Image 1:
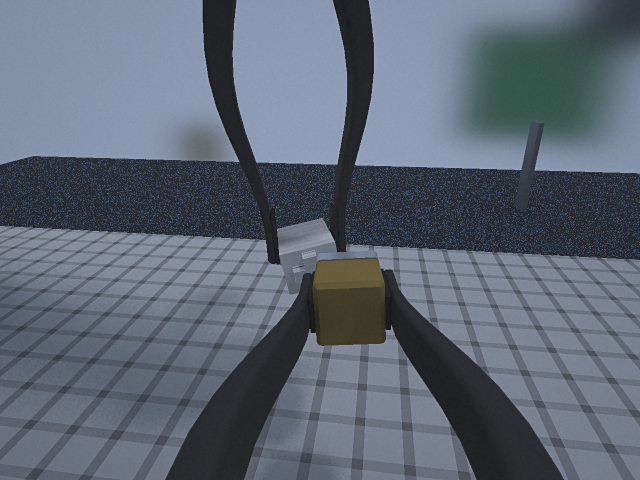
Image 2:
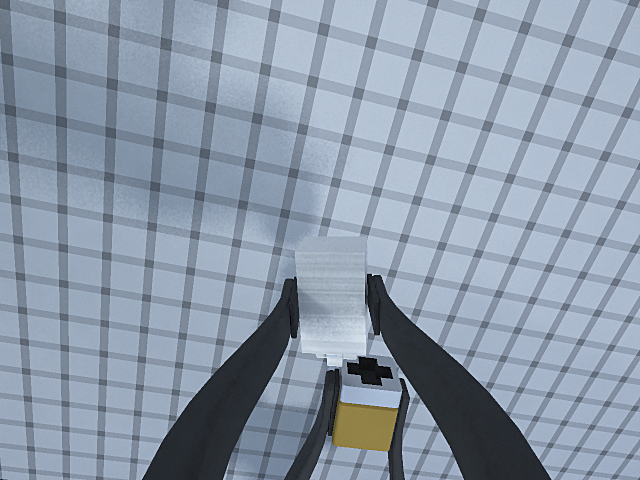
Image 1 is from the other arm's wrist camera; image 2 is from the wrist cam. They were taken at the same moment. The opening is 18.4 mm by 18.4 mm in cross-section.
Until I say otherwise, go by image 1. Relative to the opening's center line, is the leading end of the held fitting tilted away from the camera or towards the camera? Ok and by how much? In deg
towards, 0.7°
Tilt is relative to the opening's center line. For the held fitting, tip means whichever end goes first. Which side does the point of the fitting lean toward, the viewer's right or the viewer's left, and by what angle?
The viewer's right, 10.0°
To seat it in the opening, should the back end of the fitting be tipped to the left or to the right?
right
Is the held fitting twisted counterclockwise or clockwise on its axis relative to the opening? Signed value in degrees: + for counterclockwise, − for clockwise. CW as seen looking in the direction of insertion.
-8.4
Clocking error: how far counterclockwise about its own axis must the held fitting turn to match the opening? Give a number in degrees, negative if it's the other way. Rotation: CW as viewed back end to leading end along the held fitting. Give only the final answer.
8.4
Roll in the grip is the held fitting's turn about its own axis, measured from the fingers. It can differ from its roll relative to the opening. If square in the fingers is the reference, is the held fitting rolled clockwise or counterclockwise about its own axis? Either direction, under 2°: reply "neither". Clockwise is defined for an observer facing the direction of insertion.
clockwise
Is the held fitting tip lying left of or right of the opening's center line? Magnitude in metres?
left, 0.014 m
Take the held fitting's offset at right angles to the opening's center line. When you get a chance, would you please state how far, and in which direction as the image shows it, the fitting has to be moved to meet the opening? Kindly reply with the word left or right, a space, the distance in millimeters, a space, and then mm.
right 14 mm
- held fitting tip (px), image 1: (313, 274)
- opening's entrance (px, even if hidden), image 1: (348, 279)
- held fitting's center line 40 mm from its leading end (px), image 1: (305, 244)
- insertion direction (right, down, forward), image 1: [-0.03, 0.30, -0.95]
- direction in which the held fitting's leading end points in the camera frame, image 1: [0.14, 0.30, -0.94]
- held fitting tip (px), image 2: (337, 354)
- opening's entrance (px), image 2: (369, 370)
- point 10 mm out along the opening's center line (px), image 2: (373, 349)
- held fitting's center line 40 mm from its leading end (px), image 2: (333, 261)
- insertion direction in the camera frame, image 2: [-0.13, 0.95, 0.28]
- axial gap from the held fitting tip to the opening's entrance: 0.006 m
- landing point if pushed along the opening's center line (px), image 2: (335, 367)
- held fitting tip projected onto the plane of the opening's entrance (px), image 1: (312, 279)
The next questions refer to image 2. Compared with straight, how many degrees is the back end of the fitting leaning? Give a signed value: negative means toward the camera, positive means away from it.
-2.1°
